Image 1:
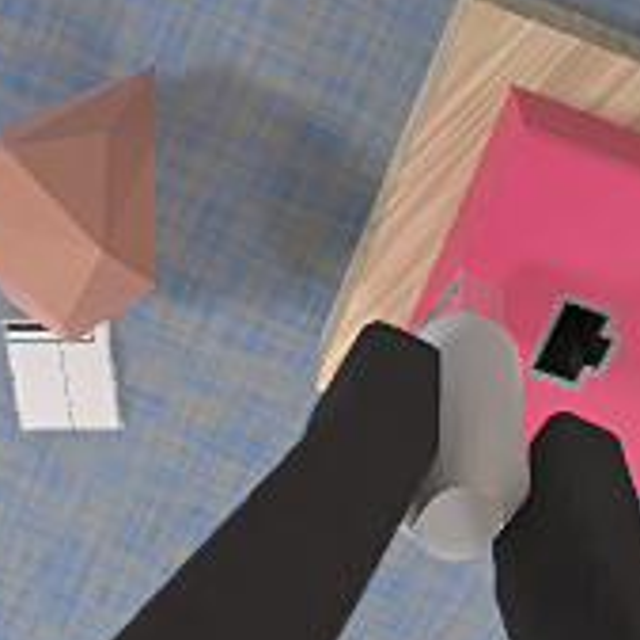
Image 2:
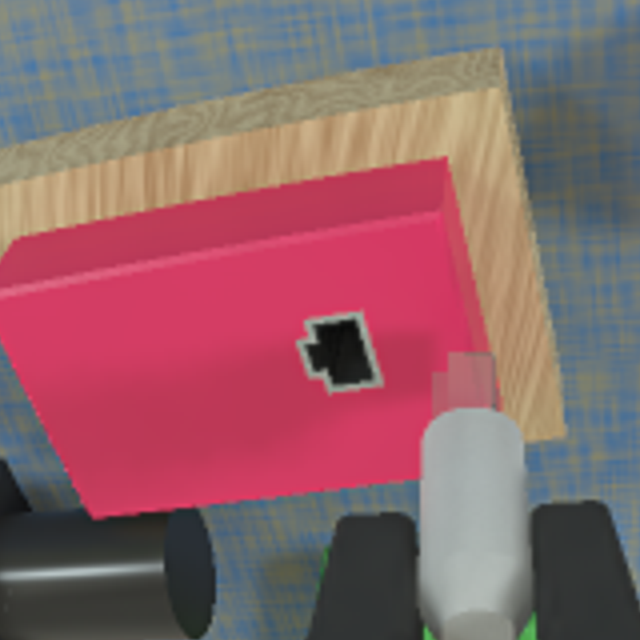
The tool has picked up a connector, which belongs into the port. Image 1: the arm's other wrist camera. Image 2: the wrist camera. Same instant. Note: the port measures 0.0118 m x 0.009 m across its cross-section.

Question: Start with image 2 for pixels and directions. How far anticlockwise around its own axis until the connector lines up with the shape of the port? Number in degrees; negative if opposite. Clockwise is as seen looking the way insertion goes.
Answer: +12
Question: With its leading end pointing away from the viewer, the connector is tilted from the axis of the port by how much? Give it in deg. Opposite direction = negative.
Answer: +1
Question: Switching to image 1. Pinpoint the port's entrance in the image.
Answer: x=570, y=342
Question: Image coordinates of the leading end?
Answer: x=458, y=310
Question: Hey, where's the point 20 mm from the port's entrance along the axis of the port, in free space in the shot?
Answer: x=587, y=416
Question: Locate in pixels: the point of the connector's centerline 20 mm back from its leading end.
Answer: x=458, y=387
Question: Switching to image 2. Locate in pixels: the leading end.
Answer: x=470, y=384
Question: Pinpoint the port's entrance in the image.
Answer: x=344, y=353
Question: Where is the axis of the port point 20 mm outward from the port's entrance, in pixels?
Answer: x=328, y=439
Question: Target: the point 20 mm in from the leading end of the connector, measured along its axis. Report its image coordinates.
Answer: x=472, y=476
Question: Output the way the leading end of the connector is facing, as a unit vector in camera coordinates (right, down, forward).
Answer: [-0.07, -0.58, 0.81]
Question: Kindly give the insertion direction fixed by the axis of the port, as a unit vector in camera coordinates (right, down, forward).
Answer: [-0.04, -0.60, 0.80]
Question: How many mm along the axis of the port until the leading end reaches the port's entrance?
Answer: 8.3 mm
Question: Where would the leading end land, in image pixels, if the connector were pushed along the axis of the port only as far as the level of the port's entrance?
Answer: x=472, y=350
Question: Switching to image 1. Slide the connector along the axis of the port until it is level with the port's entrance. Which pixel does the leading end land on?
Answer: x=455, y=283
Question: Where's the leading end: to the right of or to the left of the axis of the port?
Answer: left
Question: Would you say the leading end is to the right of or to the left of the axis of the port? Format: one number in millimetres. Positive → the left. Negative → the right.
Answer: +14.7
